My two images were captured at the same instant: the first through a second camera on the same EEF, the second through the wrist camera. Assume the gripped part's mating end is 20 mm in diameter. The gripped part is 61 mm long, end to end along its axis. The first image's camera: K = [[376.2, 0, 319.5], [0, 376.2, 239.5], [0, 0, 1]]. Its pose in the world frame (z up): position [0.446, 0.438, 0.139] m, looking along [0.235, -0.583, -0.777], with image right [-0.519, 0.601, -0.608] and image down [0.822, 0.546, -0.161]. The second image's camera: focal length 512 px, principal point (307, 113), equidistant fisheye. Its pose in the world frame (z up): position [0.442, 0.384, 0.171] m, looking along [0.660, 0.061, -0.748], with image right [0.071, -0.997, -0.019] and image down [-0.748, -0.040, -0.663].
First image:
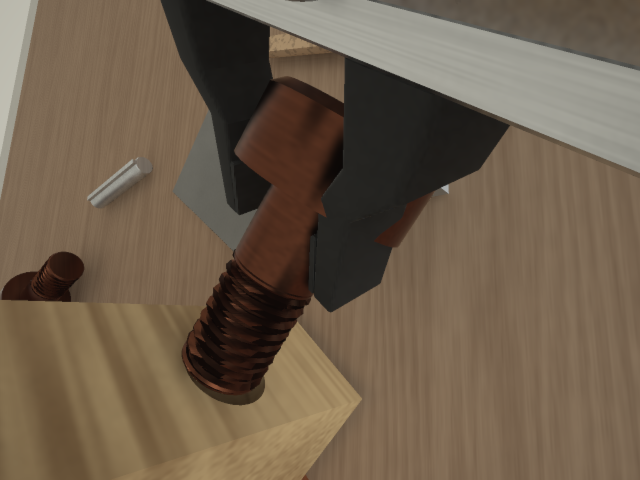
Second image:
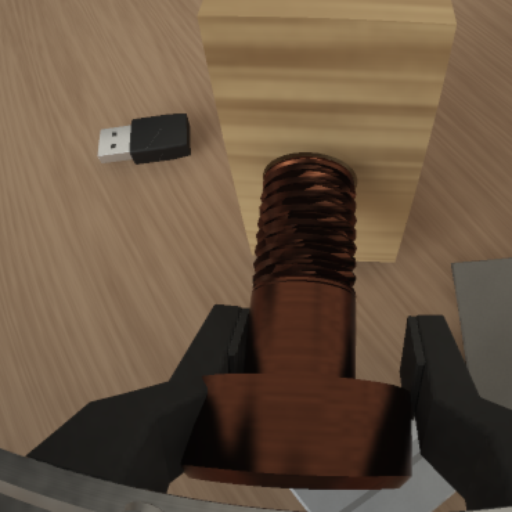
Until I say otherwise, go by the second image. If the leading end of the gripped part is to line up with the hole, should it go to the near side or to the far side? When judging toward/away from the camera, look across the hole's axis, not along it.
Far side
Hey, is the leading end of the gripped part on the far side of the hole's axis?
No
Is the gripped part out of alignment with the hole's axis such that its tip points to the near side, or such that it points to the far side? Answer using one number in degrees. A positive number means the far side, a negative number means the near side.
-0.1
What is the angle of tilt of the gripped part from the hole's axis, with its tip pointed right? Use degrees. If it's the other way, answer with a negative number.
-1.6
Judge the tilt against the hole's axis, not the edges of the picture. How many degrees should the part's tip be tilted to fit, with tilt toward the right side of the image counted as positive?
1.6°
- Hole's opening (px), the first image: (226, 369)
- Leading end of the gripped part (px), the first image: (221, 364)
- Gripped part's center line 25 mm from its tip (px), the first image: (272, 276)
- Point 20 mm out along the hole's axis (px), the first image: (267, 303)
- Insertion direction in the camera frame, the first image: [-0.52, 0.82, 0.24]
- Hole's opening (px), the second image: (310, 180)
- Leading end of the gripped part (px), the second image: (309, 181)
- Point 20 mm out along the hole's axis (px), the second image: (303, 264)
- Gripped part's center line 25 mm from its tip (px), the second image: (303, 291)
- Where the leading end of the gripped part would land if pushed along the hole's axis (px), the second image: (309, 173)
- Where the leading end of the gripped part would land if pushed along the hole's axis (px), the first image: (217, 370)
